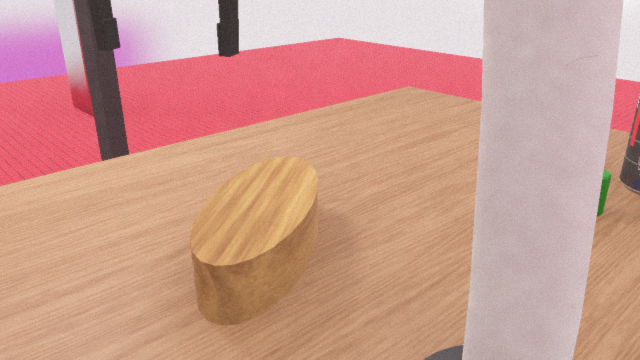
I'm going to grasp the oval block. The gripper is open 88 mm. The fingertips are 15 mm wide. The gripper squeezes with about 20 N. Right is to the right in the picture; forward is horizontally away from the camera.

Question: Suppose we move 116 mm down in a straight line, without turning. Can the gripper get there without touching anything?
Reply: No.
